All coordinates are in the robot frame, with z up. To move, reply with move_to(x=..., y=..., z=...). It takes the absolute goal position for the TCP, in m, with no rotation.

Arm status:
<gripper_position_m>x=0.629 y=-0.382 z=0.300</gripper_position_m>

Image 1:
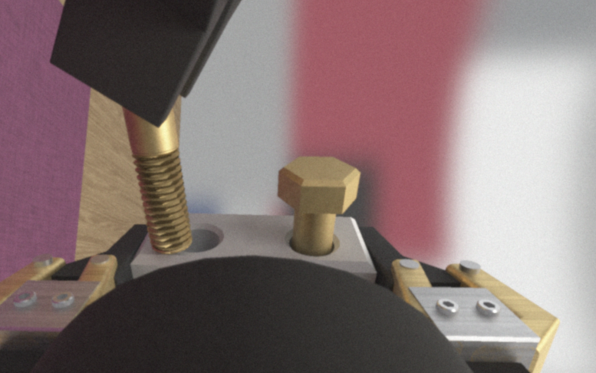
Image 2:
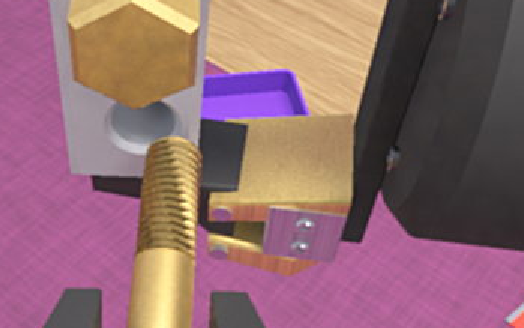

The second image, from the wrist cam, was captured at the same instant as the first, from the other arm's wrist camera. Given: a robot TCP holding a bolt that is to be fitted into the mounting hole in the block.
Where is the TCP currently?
x=0.629 y=-0.382 z=0.300
